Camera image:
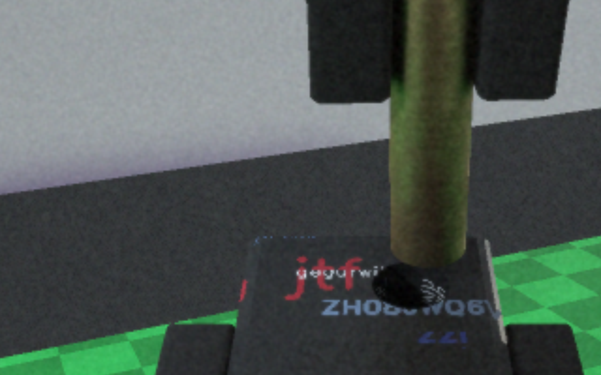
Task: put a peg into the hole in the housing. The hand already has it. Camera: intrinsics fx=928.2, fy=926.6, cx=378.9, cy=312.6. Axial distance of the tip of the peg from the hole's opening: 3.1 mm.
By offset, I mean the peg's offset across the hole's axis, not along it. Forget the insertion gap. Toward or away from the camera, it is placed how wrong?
Too far away from the camera
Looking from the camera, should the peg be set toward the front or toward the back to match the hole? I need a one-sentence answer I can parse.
It should be set toward the front.
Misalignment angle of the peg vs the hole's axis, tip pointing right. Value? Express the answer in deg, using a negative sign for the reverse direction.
+1
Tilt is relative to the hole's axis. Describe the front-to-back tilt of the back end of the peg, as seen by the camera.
Leaning away from the camera
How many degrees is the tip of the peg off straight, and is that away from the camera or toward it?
2°, toward the camera
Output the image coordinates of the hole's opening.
(410, 284)
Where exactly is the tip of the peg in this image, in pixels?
(428, 246)
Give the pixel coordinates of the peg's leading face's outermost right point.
(465, 247)
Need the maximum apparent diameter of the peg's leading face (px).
74 px
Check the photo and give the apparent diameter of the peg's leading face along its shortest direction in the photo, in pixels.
41 px
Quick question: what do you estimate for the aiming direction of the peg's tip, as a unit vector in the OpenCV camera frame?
[0.01, 0.79, 0.61]
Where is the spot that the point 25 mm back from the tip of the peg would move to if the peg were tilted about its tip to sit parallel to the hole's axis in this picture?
(439, 29)
